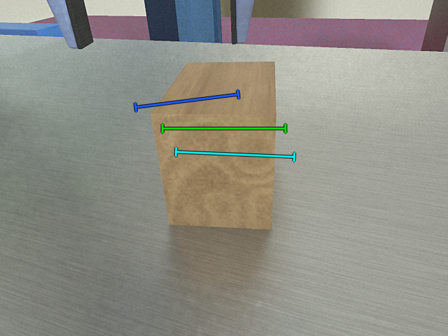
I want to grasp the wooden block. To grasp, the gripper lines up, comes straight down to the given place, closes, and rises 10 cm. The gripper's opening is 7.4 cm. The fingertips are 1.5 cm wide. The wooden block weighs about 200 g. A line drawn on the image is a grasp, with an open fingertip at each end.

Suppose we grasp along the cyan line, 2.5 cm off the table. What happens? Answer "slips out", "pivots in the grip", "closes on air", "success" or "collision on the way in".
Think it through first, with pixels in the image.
Open fingertips: [176, 151] and [294, 156]
Way in: clear.
The fingers overlap it by 4.5 cm from their tips.
Width at the pads: 5.8 cm
Once gripped, the pads press on it head-on.
Weight: about 200 g
Center of mass: [225, 137], 0.3 cm horizontally from the middle of where it's gripped
The pads can hold that.
Answer: success
